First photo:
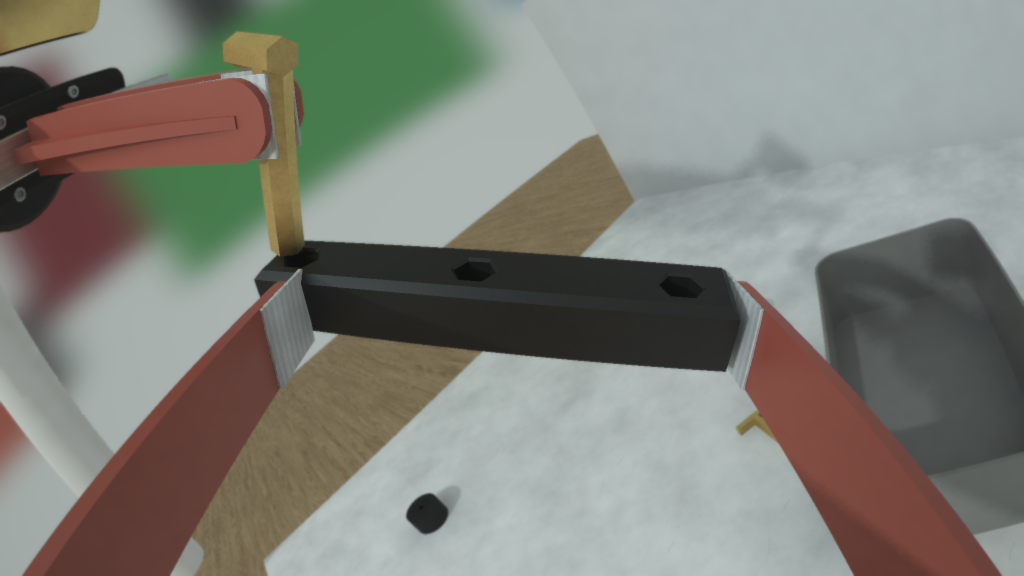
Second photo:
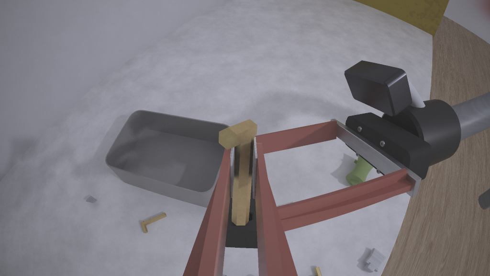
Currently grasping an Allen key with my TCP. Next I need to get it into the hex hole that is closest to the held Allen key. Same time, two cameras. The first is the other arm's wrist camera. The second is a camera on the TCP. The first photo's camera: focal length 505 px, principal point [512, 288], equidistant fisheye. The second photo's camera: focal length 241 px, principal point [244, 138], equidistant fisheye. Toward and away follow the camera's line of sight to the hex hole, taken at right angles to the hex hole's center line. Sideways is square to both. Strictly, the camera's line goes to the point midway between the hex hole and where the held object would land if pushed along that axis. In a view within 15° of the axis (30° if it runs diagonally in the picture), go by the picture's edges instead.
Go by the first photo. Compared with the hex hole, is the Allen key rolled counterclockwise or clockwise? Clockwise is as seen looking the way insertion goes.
Clockwise
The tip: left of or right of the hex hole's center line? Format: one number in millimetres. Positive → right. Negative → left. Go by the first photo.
-3.0
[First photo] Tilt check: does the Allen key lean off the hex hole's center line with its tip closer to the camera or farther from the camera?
Farther
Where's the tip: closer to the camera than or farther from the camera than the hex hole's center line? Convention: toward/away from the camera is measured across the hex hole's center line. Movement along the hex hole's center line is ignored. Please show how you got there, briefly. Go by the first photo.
The first photo: tip at [288, 249], hex hole at [302, 257]
The second photo: tip at [240, 221], hex hole at [244, 215]
Let g be the gap along the axis, d the offset away from the first photo's camera, and s the offset to the right in the first photo
s ≈ -3.0 mm
In the first photo it looks 3.1 mm out along the axis: 0.9 g + 0.44 d + 0.01 s = 3.1
In the second photo it looks -3.5 mm out along the axis: 0.74 g - 0.44 d + 0.51 s = -3.5
Solving: g = 0.7 mm, d = 5.7 mm
=> Farther
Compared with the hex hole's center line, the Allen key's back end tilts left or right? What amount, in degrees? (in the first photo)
7° right
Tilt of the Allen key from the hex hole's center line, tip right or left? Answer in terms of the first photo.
Left
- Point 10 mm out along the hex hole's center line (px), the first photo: [292, 221]
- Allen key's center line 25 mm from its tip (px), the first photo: [277, 159]
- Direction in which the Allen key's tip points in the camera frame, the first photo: [-0.12, 0.81, 0.57]
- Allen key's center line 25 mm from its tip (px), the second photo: [242, 180]
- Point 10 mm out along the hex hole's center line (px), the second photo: [245, 202]
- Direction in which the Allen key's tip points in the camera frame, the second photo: [-0.06, 0.96, 0.26]
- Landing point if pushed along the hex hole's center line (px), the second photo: [240, 222]
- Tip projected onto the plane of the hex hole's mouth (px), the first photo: [288, 251]
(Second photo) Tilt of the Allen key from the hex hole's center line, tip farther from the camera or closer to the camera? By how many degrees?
9° closer
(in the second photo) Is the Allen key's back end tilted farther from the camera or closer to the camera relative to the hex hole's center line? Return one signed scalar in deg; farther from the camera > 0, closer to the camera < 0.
9
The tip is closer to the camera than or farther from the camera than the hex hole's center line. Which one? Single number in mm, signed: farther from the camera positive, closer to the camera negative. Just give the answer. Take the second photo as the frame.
-6.0
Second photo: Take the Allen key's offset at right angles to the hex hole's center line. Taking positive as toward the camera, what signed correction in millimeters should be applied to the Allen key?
-6.0 mm
